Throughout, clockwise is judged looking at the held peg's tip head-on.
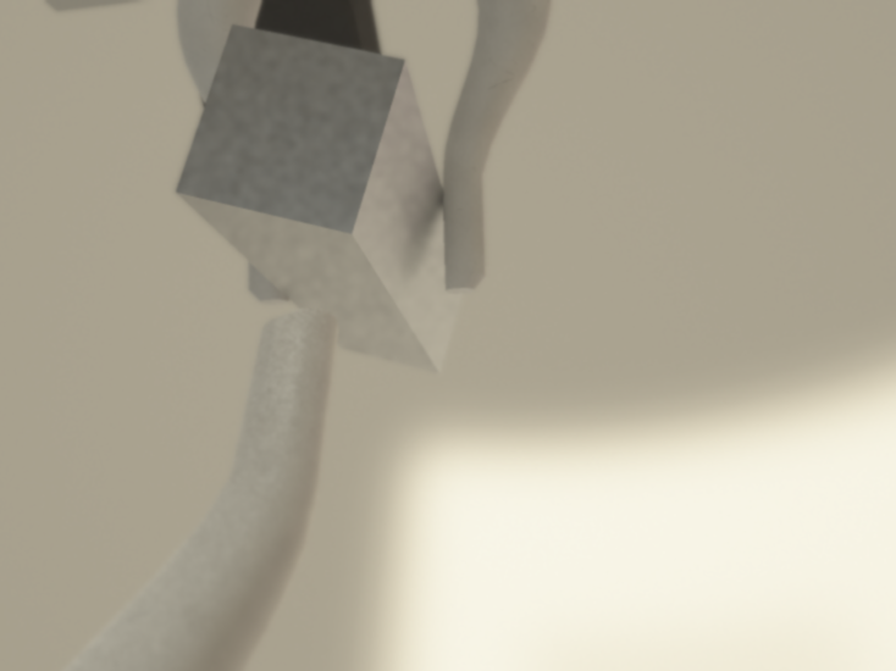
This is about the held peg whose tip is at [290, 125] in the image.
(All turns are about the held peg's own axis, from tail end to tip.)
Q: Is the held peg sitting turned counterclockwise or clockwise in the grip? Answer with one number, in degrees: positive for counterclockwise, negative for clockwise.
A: -17
